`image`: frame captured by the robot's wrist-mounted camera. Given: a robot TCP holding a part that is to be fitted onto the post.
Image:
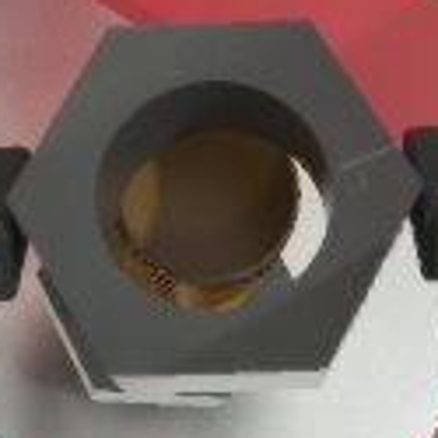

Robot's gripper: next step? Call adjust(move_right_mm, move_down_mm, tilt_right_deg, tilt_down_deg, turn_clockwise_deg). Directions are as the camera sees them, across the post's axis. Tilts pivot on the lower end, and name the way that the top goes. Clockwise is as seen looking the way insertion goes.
adjust(-0.9, -4.9, 8, 0, 0)
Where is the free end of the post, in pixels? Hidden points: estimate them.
(208,190)
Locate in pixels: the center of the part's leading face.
(220,232)
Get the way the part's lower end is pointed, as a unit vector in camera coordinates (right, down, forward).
[0.09, 0.43, 0.90]
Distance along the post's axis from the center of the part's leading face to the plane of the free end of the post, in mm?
Can't tell exactly when looking along the axis: about 0 to 14 mm. A look from the side would help.
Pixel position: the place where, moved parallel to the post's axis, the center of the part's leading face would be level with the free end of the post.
(217,237)
